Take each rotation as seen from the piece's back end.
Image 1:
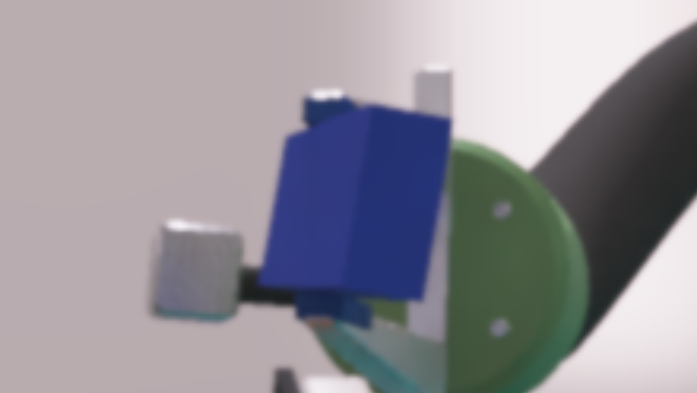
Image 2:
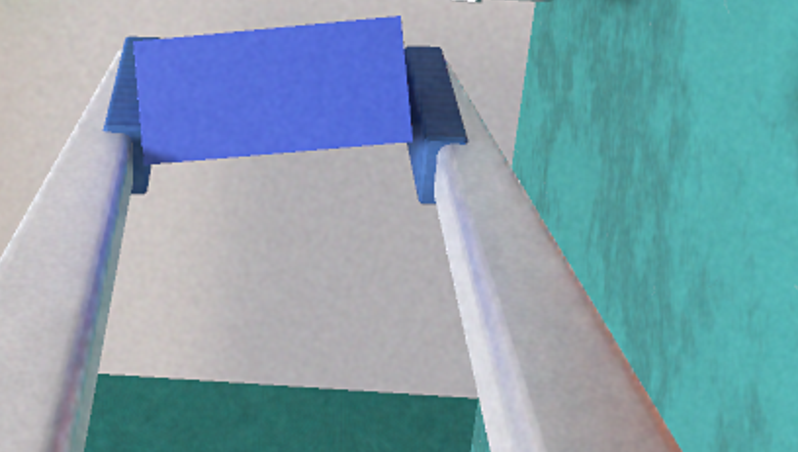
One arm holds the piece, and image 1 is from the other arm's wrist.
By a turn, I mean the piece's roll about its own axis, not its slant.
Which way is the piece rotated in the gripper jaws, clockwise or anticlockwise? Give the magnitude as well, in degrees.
Anticlockwise, 7°
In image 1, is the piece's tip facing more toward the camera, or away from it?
Toward
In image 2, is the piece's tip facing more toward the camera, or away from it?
Away
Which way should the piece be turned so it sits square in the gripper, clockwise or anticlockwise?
Clockwise
